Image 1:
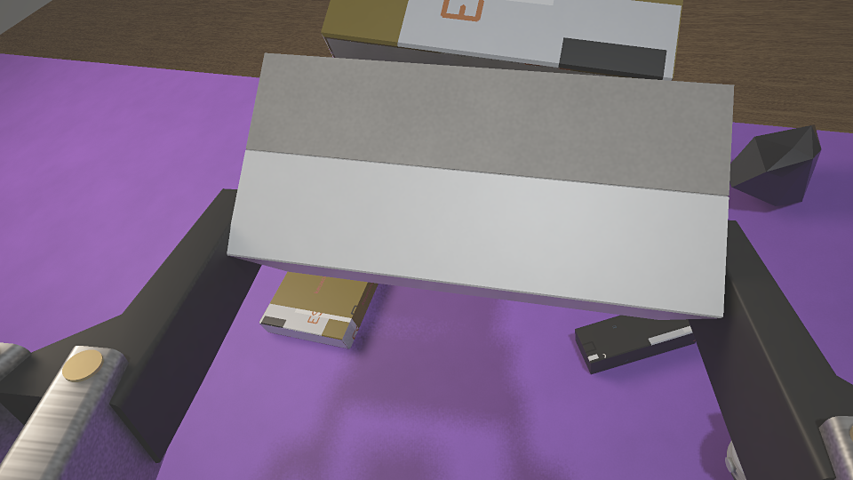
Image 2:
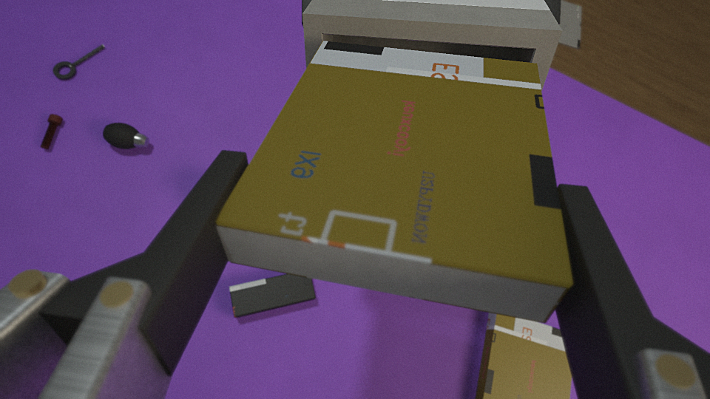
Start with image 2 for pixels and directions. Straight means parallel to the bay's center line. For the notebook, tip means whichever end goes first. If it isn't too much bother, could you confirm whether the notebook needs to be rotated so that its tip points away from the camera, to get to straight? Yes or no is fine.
Yes
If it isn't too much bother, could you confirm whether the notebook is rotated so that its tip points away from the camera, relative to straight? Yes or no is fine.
No
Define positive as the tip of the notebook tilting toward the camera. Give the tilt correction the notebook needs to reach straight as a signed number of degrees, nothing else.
-3.8
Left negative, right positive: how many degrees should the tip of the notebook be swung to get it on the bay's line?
-4.4°
